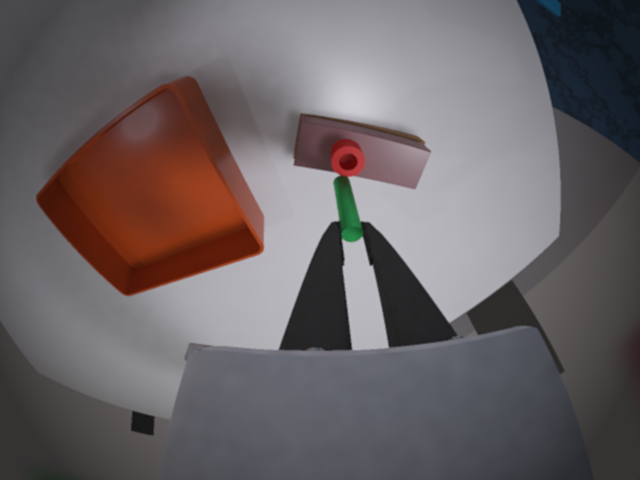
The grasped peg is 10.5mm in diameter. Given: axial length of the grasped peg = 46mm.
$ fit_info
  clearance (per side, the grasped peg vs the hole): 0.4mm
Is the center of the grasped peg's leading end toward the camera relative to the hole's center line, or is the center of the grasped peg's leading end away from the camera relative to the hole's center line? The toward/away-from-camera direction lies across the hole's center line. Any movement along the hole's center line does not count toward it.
Away

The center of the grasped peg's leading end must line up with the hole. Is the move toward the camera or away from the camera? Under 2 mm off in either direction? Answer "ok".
Toward

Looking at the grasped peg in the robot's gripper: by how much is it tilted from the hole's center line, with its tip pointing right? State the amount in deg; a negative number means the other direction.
-1

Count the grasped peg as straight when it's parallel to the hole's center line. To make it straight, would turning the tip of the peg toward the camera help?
No

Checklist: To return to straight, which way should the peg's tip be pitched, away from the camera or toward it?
The tip should be pitched 5° away from the camera.

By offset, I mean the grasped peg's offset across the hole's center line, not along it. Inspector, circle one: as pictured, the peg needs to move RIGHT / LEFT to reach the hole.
Right

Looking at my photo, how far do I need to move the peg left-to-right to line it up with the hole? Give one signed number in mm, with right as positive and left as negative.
+6.6 mm
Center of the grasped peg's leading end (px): (341, 182)
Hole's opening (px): (348, 162)
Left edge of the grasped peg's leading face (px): (333, 184)
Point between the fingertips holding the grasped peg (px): (350, 224)
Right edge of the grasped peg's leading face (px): (349, 180)
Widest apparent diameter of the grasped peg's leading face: 17 px
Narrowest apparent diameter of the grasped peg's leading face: 14 px
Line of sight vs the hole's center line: 24 degrees
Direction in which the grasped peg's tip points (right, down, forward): [-0.04, -0.70, 0.72]
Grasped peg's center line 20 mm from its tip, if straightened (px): (344, 199)
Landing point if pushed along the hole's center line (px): (341, 182)
